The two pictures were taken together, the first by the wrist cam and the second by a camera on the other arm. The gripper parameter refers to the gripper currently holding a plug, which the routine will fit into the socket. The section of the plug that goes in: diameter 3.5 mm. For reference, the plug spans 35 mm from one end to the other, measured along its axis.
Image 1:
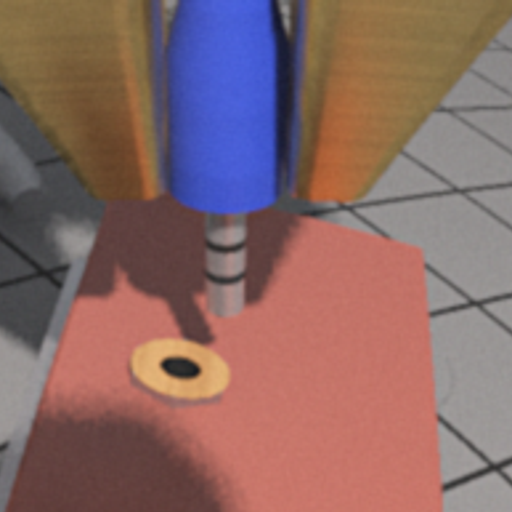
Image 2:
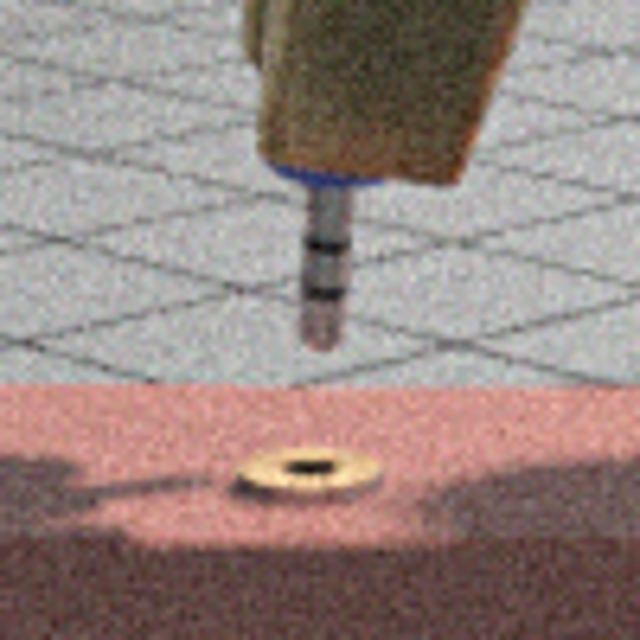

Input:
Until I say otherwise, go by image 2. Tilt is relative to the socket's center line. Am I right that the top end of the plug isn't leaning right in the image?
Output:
No
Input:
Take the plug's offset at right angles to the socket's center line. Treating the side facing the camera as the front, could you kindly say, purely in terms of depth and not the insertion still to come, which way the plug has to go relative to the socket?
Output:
Toward the front
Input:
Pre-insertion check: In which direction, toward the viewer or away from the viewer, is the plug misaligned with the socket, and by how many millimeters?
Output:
Away from the viewer, 3 mm
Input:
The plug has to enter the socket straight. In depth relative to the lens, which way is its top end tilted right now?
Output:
Toward the lens
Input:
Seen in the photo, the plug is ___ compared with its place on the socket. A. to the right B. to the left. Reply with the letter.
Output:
A
